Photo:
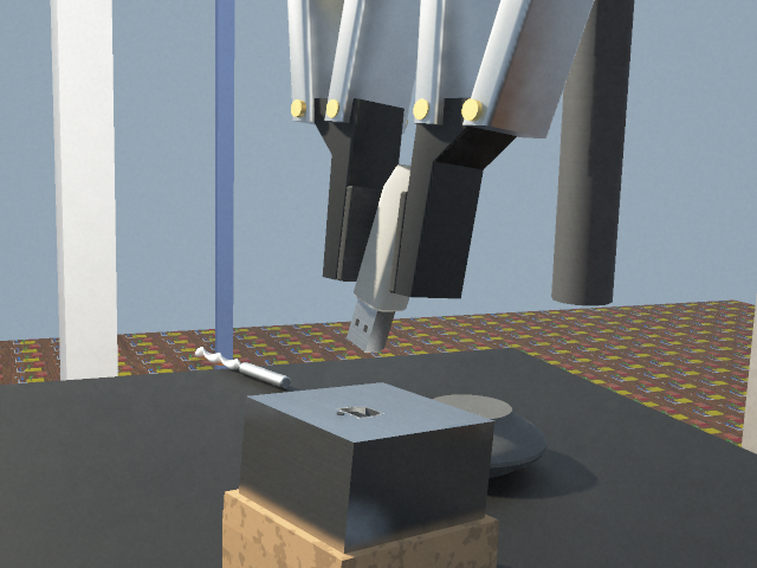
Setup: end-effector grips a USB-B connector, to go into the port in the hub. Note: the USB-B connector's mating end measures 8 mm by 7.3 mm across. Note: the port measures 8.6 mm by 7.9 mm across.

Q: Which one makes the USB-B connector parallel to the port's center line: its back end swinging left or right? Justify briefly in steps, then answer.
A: Tip at [366, 345]
20 mm back along its center line: [388, 272]
If it were straight, that would be at [373, 267]
The difference has a component of 14.7 px right
At about 4.01 px/mm, that's 14.7 / 4.01 = 3.7 mm
Its back end leans asin(3.7 / 20) = 11° that way, so its tip points left
Answer: Left
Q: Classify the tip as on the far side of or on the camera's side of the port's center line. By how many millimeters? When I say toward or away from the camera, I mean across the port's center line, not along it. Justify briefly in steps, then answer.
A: Tip at [366, 345], port at [361, 411]
Gap along the axis ≈ 15.6 mm
Pushed straight in, it lands at [361, 405]
Its miss has a component of 6.3 px away from the camera
Scale that way ≈ 0.98 px/mm
Offset = 6.3 / 0.98 = 6.4 mm
Answer: Far side, 6.4 mm
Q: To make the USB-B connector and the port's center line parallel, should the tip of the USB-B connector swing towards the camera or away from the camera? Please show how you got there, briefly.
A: If it were straight, the USB-B connector would be seen about 80° from end-on
It's seen about 69° from end-on
Its back end leans 80 - 69 = 11° towards the camera, so its tip points away from the camera
Answer: Towards
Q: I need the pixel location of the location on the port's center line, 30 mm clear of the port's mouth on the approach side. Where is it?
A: [372, 292]
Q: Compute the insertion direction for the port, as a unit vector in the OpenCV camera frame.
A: [-0.09, 0.99, 0.11]
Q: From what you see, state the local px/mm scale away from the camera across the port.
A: 1.0
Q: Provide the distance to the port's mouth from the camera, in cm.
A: 23.4 cm
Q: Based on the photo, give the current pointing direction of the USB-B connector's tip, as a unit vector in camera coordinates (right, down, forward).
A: [-0.27, 0.91, 0.30]
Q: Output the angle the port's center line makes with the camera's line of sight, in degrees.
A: 76°
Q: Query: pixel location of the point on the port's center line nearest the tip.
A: [367, 350]
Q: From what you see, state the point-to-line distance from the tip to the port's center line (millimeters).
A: 6.4 mm
